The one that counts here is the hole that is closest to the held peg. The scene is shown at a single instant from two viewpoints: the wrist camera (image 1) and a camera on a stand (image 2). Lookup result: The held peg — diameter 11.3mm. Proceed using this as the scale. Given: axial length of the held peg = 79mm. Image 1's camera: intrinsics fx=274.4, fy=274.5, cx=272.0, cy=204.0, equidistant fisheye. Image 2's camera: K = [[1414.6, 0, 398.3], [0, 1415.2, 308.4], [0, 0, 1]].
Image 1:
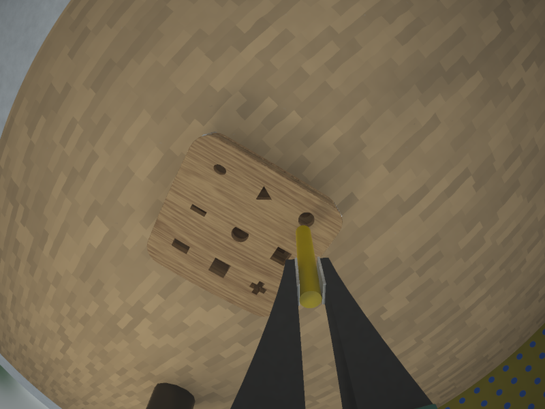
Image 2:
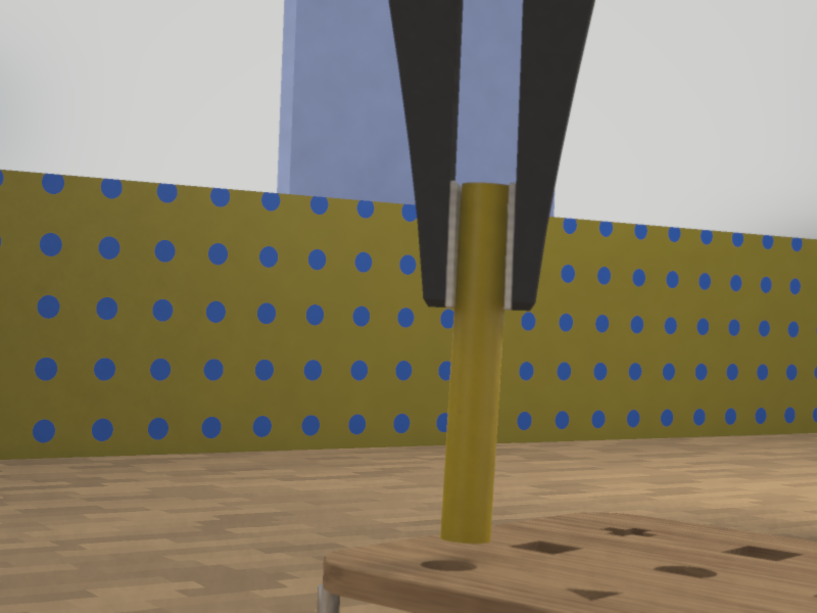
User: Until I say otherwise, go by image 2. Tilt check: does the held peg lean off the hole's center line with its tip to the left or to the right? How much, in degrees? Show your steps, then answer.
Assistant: Tip at (465, 539)
50 mm back along its center line: (478, 315)
If it were straight, that would be at (474, 315)
The difference has a component of 4.9 px to the right
At about 4.49 px/mm, that's 4.9 / 4.49 = 1.1 mm
Its rear end leans asin(1.1 / 50) = 1° that way, so its tip points to the left
Answer: 1 degree left
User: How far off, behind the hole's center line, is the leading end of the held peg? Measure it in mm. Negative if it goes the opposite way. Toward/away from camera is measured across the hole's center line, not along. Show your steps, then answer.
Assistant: Image 2: tip at (465, 539), hole at (448, 565)
Image 1: tip at (303, 232), hole at (306, 219)
Let g be the gap along the axis, d the offset away from image 2's camera, and s the offset to the right in image 2
s ≈ 3.4 mm
In image 2 it looks 5.9 mm out along the axis: 0.98 g + 0.18 d = 5.9
In image 1 it looks 8.4 mm out along the axis: 0.38 g + 0.92 d - 0.11 s = 8.4
Solving: g = 4.6 mm, d = 7.6 mm
Answer: 7.6
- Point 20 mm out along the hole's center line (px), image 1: (308, 230)
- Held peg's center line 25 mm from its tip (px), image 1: (305, 248)
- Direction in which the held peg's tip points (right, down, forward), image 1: [0.05, -0.33, 0.94]
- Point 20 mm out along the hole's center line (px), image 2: (452, 473)
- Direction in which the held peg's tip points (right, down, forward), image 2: [-0.06, 1.00, -0.01]
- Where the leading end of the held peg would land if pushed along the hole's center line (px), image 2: (464, 559)
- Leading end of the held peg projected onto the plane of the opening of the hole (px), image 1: (302, 229)
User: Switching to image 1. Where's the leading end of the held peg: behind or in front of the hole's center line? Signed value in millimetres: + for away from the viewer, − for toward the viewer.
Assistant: 7.3
